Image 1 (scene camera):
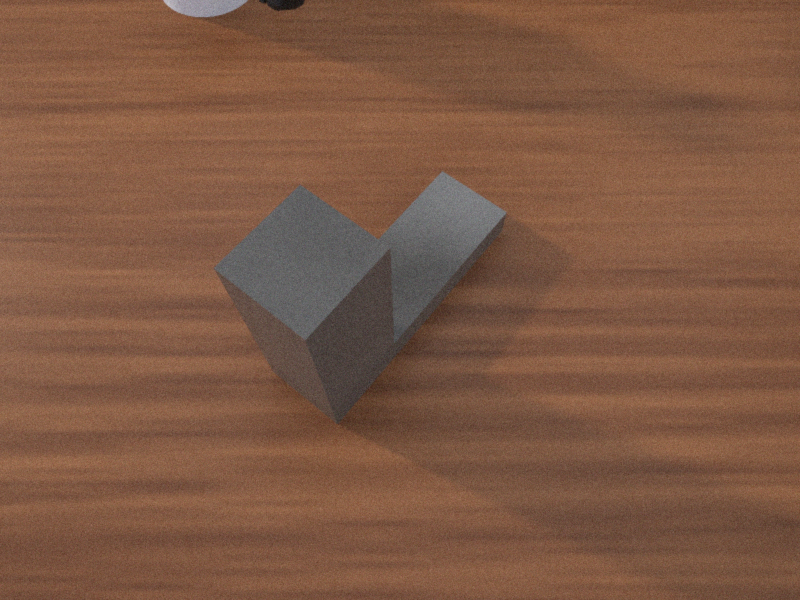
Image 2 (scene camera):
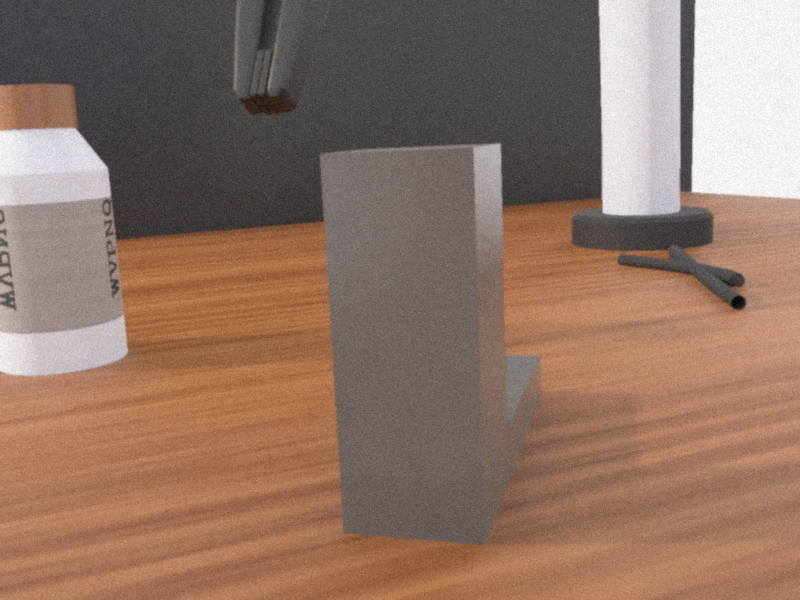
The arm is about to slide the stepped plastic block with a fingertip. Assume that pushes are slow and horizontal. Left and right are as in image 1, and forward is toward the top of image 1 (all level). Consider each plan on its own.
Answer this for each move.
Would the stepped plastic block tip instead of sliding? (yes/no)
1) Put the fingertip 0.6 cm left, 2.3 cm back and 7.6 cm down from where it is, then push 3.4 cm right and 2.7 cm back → no
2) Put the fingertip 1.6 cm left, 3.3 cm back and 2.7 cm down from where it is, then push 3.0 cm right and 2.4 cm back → yes
